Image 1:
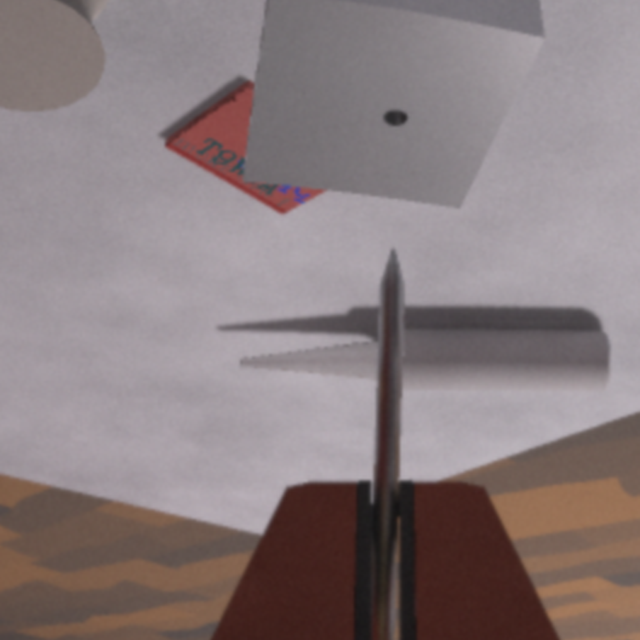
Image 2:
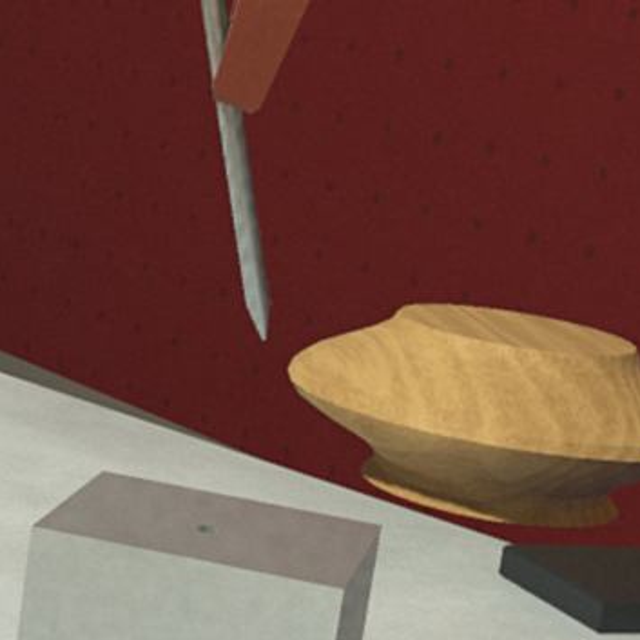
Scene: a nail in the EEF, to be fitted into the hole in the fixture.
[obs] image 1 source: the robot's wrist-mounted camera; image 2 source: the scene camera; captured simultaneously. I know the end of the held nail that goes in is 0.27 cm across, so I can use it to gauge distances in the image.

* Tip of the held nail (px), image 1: (393, 248)
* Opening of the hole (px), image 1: (395, 117)
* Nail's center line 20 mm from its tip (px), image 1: (387, 432)
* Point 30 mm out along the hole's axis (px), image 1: (393, 326)
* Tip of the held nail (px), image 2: (264, 339)
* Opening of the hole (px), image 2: (205, 529)
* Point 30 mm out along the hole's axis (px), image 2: (244, 265)
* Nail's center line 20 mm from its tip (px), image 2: (237, 158)
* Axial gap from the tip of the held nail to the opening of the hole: 22 mm
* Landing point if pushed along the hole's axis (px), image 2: (234, 533)
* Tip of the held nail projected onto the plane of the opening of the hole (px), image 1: (395, 99)
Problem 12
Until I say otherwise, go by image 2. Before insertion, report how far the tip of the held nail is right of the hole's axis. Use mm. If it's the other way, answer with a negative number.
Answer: 3
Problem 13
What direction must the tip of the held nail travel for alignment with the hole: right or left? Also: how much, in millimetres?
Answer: 3 mm left
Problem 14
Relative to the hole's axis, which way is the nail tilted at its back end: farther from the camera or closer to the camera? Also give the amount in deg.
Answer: 0.3° farther
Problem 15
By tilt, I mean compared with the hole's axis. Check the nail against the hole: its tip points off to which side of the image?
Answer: Right
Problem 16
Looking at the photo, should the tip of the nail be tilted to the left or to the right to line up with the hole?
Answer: To the left.
